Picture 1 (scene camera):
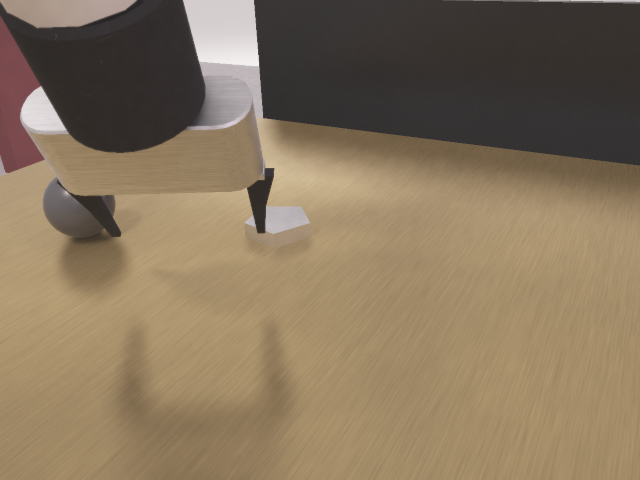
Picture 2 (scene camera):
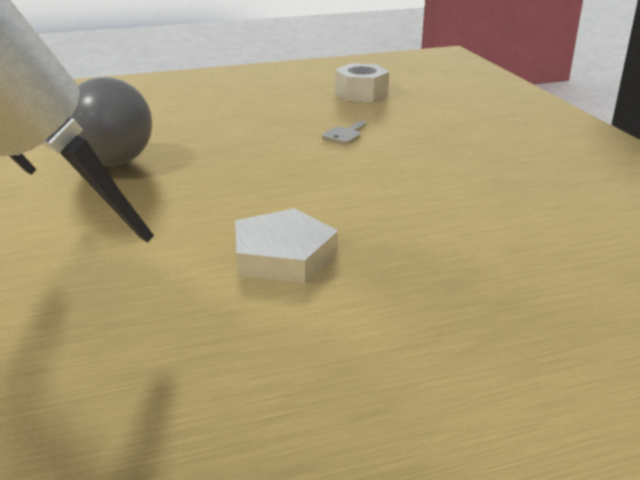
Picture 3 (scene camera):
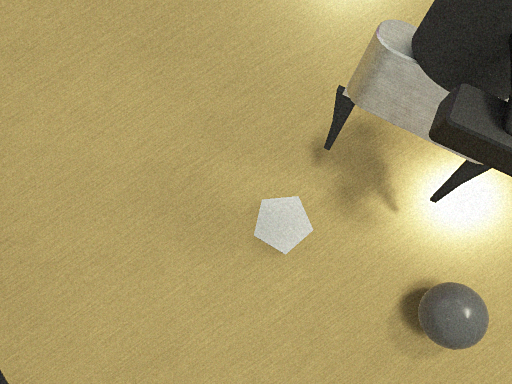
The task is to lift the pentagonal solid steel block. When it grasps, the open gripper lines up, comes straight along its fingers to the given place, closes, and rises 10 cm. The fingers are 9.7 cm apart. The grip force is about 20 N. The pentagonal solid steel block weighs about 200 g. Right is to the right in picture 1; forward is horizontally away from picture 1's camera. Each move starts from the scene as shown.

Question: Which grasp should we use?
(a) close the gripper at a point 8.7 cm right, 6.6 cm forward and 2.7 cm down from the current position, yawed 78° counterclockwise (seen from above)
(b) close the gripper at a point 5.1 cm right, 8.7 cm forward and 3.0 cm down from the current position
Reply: (b)
